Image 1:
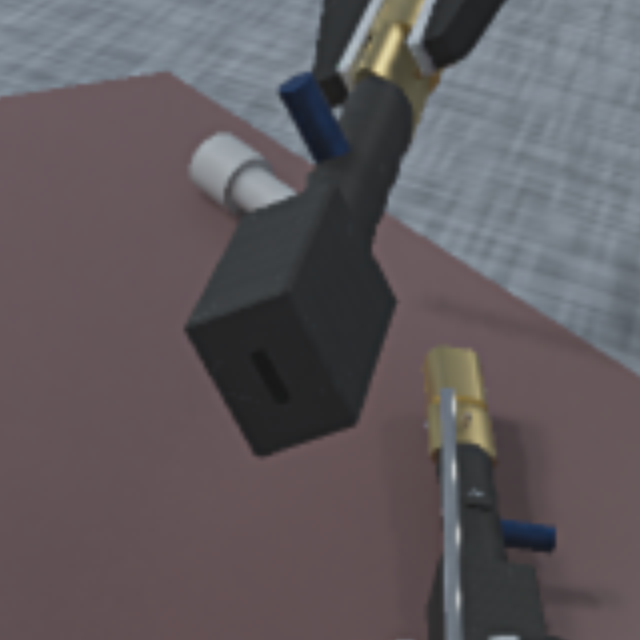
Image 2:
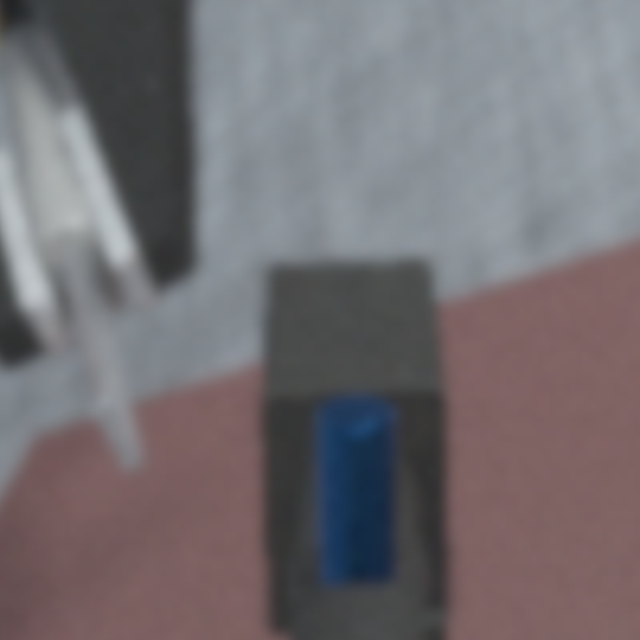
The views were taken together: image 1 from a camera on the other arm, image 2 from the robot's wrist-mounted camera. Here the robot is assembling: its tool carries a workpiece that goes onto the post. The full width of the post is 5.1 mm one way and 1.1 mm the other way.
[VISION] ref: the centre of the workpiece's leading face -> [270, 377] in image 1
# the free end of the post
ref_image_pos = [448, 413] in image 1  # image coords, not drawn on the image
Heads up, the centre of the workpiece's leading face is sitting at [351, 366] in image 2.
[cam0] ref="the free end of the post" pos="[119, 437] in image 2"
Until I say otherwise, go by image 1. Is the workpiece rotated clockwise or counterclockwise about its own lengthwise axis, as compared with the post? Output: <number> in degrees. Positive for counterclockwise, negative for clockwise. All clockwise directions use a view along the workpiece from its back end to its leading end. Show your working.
Across its leading end, its midline runs from [232, 308] to [307, 444]
Matched to the post, that would run from [265, 303] to [275, 448]
So it's rolled about 24° clockwise
Final answer: -24
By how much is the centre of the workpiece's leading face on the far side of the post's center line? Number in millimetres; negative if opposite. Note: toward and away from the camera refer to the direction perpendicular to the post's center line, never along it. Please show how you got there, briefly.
Image 1: leading end at [270, 377], post at [448, 413]
Image 2: leading end at [351, 366], post at [119, 437]
Let g be the gap along the axis, d the offset away from image 1's camera, and s the offset to the right in image 1
s ≈ -14.9 mm
In image 1 it looks 3.5 mm out along the axis: 0.57 g - 0.82 d - 0.07 s = 3.5
In image 2 it looks -0.3 mm out along the axis: 0.37 g + 0.88 d + 0.3 s = -0.3
Solving: g = 6.9 mm, d = 1.8 mm
Final answer: 1.8
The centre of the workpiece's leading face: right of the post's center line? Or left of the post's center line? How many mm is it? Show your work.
Leading end at [270, 377], post at [448, 413]
Gap along the axis ≈ 7.0 mm
Pushed straight on, it lands at [264, 426]
Its miss has a component of 183.1 px left
Scale that way ≈ 12.27 px/mm
Offset = 183.1 / 12.27 = 14.9 mm
Final answer: left, 14.9 mm
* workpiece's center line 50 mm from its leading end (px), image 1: [379, 117]
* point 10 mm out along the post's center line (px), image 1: [446, 344]
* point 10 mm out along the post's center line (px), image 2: [133, 498]
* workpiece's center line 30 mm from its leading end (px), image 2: [359, 612]
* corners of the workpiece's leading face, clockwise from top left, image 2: [265, 261], [433, 254], [436, 470], [271, 478]
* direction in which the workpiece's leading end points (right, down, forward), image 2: [-0.09, -0.17, 0.98]
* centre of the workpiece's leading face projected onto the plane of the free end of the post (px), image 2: [334, 329]
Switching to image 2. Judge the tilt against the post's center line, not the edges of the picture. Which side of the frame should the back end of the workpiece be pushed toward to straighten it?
Right
